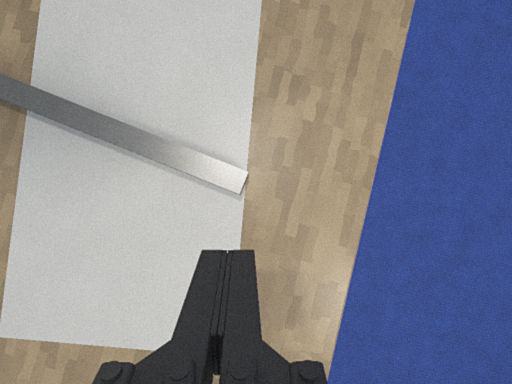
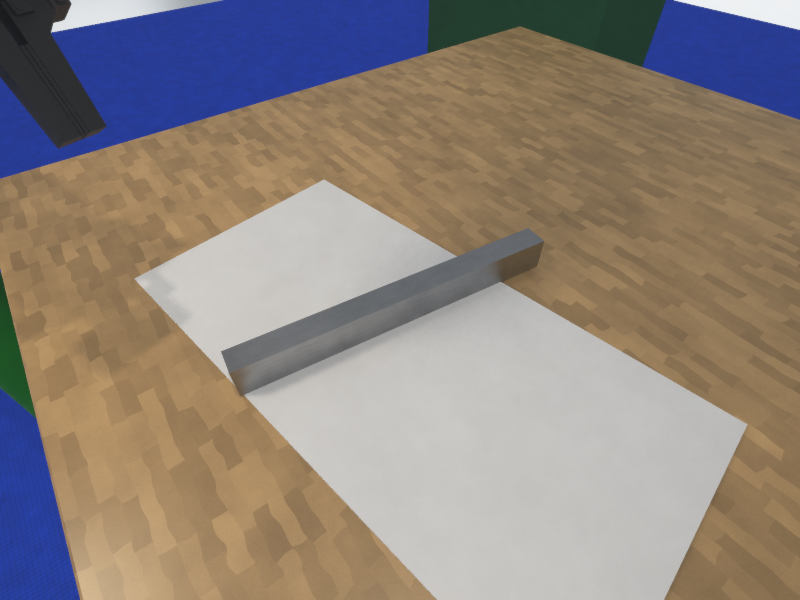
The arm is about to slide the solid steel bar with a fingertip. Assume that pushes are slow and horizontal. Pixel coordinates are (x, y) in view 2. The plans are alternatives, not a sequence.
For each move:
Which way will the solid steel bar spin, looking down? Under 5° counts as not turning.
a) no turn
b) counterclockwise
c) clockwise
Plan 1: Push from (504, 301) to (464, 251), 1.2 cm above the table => b
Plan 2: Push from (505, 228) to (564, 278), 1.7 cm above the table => c
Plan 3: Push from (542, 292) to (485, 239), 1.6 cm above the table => b
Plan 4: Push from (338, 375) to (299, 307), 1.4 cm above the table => c
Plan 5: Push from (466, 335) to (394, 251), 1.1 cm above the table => b
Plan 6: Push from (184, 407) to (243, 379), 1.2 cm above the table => a
